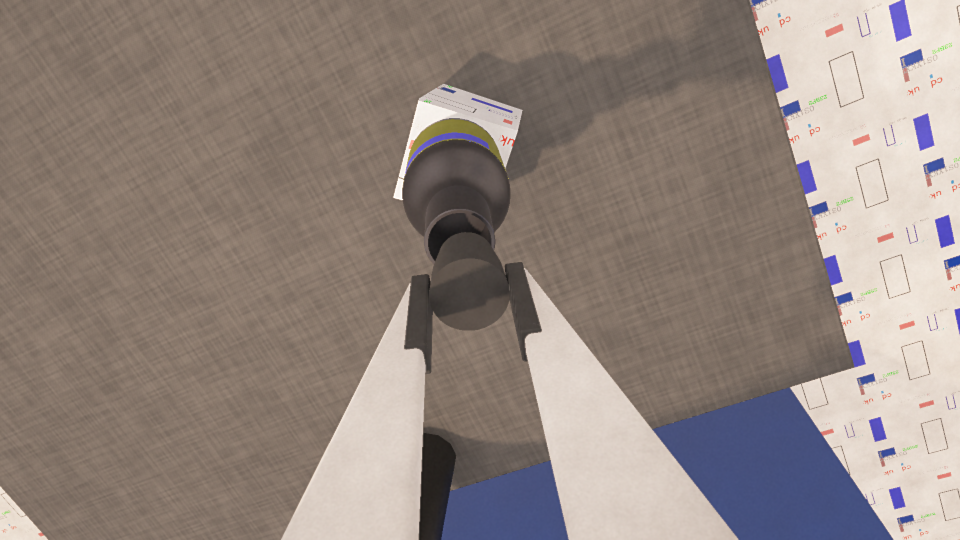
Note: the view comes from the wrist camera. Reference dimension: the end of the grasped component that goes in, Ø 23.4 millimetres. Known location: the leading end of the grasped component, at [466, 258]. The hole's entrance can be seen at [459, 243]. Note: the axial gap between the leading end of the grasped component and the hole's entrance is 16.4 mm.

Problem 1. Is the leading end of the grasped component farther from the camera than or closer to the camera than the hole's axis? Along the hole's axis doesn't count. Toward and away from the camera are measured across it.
Closer

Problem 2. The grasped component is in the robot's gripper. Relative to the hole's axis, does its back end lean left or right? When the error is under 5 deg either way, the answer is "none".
none

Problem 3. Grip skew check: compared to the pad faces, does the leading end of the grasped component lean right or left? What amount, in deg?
Right, 0.1 deg

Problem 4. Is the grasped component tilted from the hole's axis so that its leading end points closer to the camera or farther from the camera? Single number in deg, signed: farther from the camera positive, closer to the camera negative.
-0.1

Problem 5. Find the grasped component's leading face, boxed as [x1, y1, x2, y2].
[438, 232, 493, 282]

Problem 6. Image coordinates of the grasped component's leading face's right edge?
[493, 255]

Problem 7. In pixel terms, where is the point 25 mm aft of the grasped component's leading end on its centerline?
[469, 290]

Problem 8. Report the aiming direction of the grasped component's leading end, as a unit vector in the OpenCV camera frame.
[-0.05, -0.43, 0.90]

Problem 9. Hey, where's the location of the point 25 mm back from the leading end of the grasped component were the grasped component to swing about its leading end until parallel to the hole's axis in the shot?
[469, 290]

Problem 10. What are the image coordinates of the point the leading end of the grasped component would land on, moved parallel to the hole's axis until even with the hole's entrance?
[464, 240]
